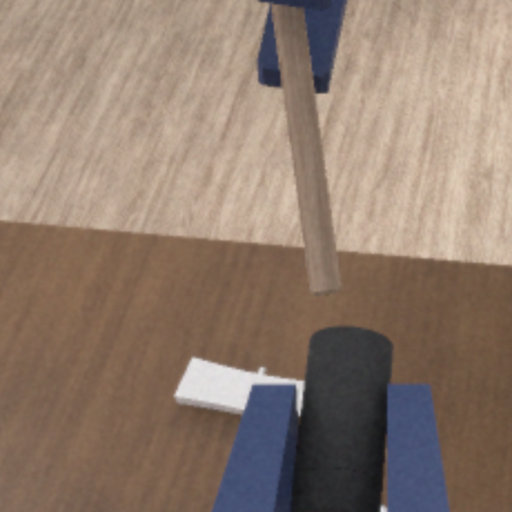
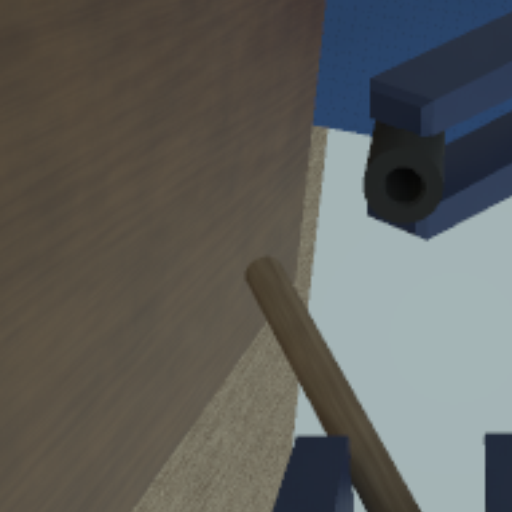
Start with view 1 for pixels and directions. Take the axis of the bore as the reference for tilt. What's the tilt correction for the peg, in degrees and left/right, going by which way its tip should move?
14.0° left
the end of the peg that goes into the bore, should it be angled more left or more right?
left
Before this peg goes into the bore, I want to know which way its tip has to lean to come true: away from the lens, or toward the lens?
Toward the lens
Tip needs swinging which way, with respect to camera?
Toward the camera.
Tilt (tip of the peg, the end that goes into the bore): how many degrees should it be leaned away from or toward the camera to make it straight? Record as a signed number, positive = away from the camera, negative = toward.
-26.1°
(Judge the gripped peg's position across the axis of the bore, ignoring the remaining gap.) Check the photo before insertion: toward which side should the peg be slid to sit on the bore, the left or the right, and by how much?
The right, 4.4 mm
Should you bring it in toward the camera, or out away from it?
In toward the camera
